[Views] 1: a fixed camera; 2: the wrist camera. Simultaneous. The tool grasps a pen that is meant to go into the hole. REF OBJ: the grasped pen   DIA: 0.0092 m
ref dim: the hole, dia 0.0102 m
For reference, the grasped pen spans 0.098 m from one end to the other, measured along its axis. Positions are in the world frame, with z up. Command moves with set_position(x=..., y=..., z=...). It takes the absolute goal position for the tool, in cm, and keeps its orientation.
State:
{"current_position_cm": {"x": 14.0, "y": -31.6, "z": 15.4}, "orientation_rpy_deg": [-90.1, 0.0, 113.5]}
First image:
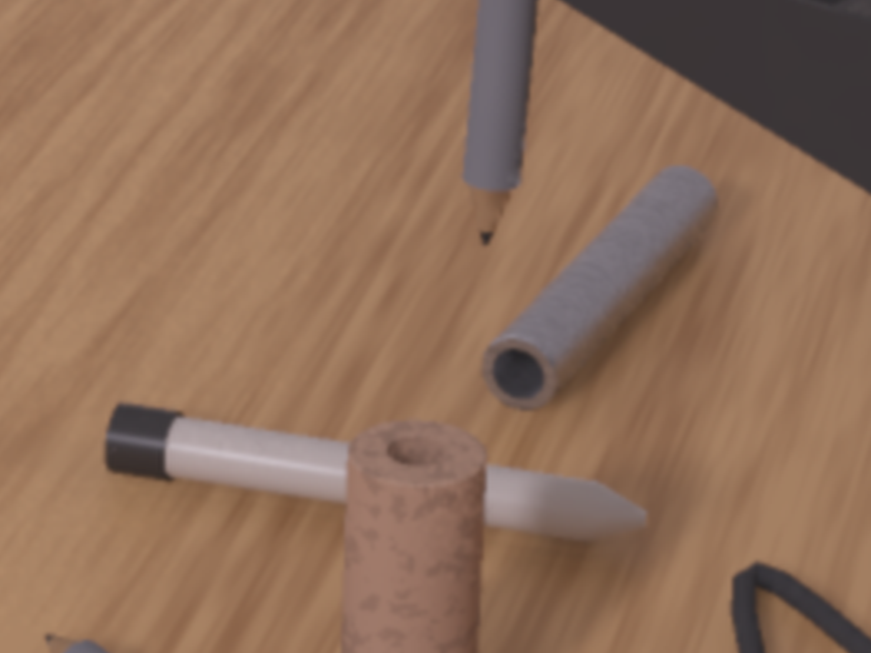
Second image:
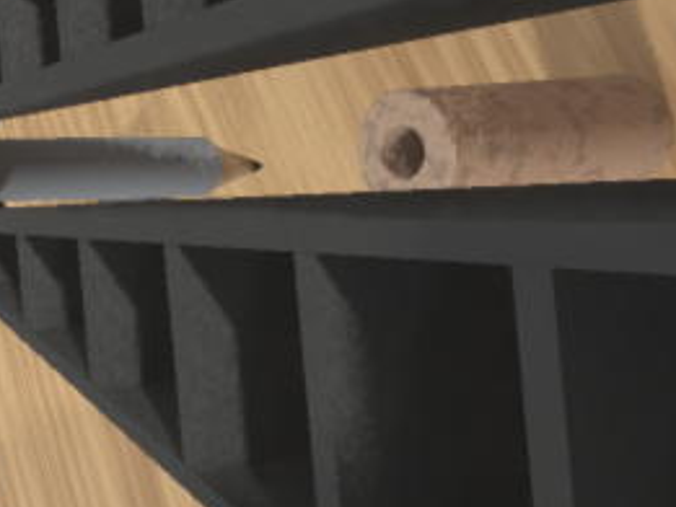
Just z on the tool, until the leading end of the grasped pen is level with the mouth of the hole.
set_position(x=14.0, y=-31.6, z=11.3)

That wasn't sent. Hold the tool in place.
set_position(x=14.0, y=-31.6, z=15.4)
